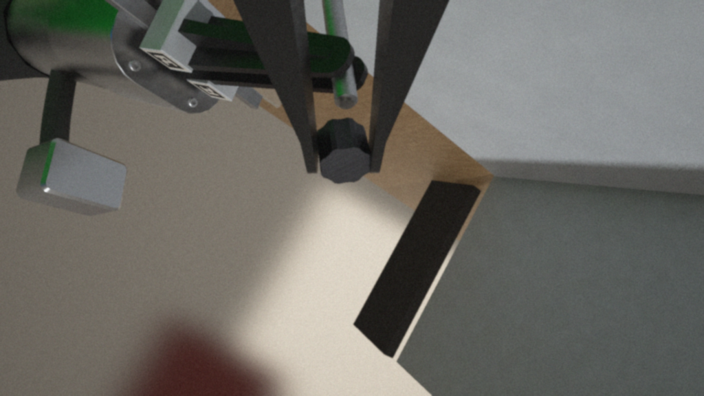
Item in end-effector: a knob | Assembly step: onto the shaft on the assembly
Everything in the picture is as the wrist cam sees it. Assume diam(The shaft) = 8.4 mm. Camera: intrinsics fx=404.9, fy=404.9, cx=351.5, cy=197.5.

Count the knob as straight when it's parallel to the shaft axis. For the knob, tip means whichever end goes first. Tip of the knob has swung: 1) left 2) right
1
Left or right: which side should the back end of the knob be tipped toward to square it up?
Left
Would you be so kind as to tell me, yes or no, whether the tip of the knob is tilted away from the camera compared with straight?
Yes
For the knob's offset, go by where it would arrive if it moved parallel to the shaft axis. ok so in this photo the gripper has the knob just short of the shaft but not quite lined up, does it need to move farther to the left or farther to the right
farther to the right
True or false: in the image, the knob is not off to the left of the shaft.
False
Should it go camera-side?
Yes.
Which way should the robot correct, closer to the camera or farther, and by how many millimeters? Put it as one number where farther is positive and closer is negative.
-6.7 mm
